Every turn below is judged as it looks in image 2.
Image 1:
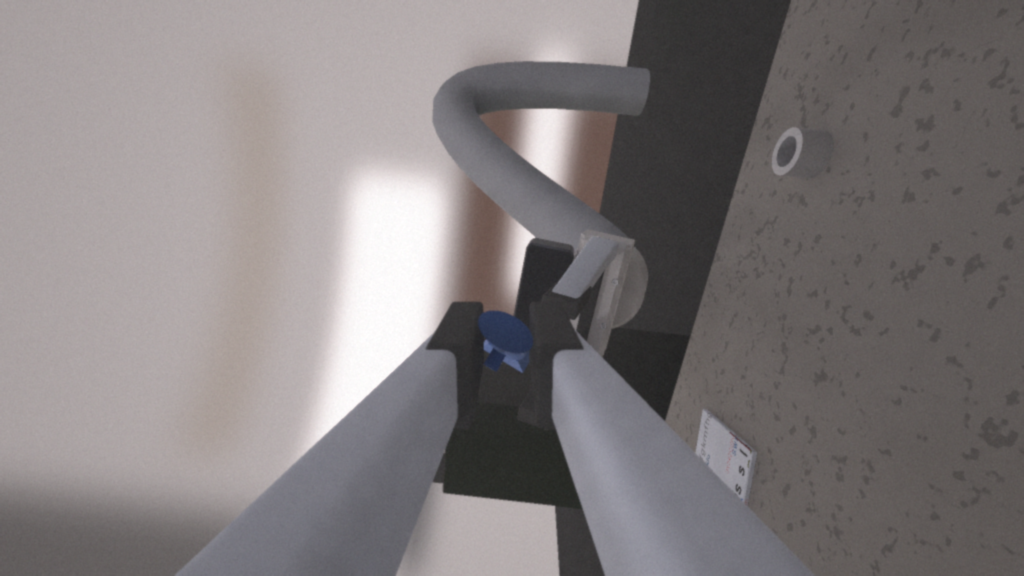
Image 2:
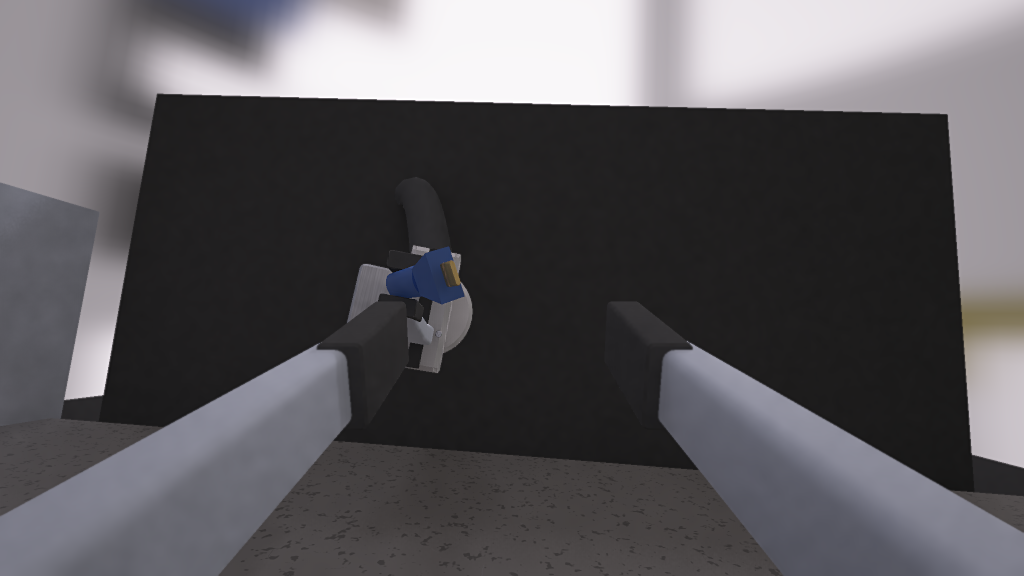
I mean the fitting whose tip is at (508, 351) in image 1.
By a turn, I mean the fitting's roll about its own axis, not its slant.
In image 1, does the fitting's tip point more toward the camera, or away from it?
away
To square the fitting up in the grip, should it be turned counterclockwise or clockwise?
clockwise
